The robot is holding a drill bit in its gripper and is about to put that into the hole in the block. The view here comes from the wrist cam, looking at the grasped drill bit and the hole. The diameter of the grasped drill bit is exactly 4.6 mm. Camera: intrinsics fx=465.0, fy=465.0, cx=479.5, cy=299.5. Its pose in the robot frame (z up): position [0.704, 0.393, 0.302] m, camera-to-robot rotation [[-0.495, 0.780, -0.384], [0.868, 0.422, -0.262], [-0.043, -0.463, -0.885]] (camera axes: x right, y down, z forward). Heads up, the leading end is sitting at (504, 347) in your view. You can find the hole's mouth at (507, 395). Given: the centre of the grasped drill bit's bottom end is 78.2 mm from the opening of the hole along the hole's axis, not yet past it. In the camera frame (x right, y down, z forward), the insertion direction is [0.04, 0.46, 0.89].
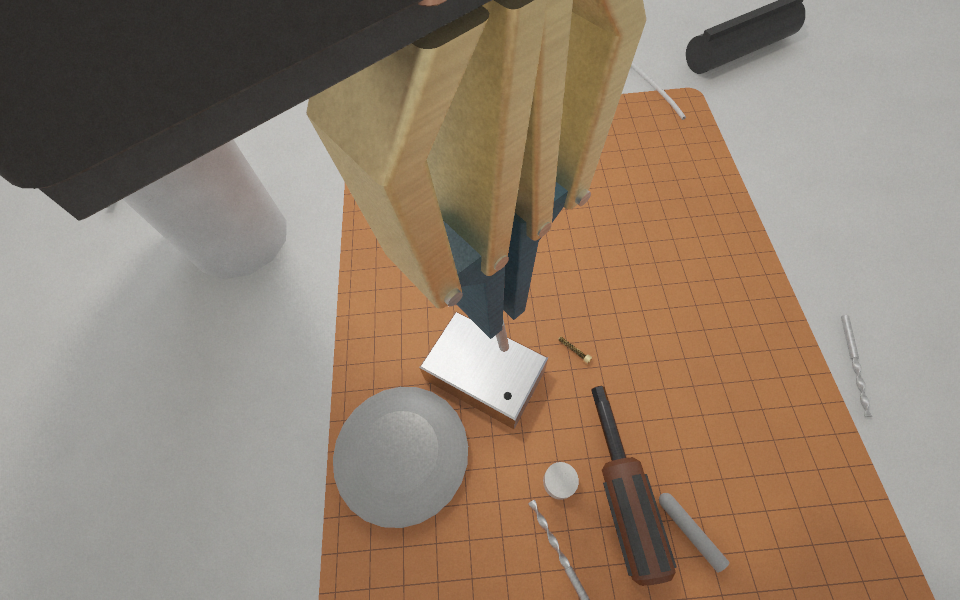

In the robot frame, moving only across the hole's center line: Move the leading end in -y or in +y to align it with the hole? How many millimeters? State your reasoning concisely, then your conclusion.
Move right ≈ 2.3 mm, along [-0.45, 0.89, 0.00]
Move away from the camera ≈ -0.1 mm, along [-0.89, -0.45, 0.00]
y: 2.3 × 0.89 + -0.1 × -0.45 = 2.1 mm
So: +y, 2.1 mm

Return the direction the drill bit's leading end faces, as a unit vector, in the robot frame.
[-0.09, 0.04, -0.99]

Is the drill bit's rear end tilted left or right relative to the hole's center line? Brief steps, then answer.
Leading end at (504, 347)
20 mm back along its center line: (500, 332)
If it were straight, that would be at (504, 329)
The difference has a component of 3.8 px left
At about 2.41 px/mm, that's 3.8 / 2.41 = 1.6 mm
Its rear end leans asin(1.6 / 20) = 5° that way, so its leading end points right
So: Left

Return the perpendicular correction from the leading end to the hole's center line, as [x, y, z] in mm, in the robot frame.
[-1.0, 2.1, 0.0]

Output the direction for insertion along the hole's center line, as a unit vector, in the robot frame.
[0.00, 0.00, -1.00]

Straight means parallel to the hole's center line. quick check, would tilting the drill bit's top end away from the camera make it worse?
no

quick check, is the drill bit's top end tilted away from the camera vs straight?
no

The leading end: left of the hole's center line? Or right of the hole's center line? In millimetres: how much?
Left, 2.3 mm

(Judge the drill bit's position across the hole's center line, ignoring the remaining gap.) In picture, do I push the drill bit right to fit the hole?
Yes
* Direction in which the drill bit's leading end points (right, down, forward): [0.12, 0.41, 0.91]
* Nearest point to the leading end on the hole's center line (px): (509, 347)
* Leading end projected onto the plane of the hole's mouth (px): (503, 395)
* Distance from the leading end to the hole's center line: 2.3 mm
